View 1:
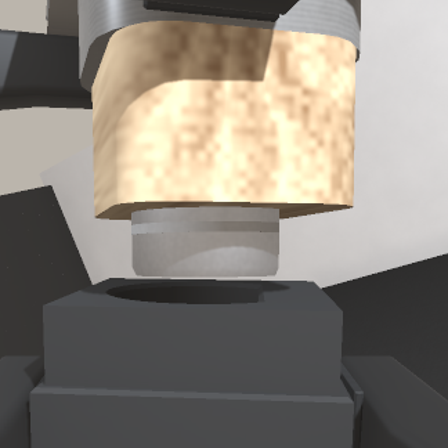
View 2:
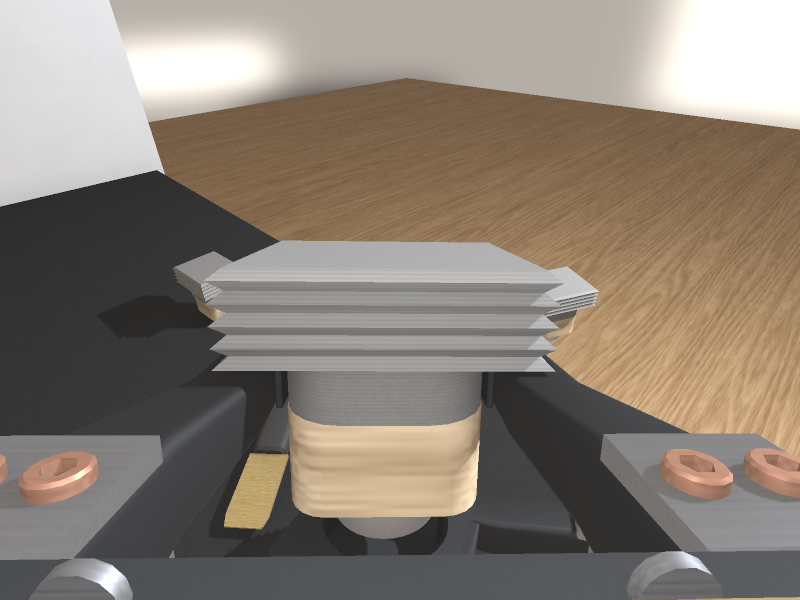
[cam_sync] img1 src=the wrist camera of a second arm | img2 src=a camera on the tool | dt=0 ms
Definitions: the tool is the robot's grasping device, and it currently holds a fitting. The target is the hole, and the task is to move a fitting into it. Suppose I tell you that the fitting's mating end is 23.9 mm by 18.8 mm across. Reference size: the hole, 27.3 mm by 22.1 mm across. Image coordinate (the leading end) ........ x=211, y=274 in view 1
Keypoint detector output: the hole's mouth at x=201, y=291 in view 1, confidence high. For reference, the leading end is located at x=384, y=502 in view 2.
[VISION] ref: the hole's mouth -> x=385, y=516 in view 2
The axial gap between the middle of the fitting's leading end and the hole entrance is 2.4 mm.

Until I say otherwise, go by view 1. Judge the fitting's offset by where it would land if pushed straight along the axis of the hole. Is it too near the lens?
No
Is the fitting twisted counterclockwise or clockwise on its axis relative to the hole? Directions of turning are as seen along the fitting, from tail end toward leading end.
Counterclockwise
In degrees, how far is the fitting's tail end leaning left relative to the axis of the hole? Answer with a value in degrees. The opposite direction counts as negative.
1
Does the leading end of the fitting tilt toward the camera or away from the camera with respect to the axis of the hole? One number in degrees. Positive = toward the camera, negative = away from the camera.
3
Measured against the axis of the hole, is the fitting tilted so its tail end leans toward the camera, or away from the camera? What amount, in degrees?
3° away
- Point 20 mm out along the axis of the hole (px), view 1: x=202, y=154
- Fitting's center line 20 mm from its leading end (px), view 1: x=211, y=139
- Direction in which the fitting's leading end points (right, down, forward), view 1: [0.01, 1.00, 0.08]
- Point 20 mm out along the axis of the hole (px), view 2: x=391, y=437
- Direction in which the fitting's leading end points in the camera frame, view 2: [-0.01, 0.97, 0.23]
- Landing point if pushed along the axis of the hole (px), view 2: x=383, y=511
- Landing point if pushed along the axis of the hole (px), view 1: x=211, y=290
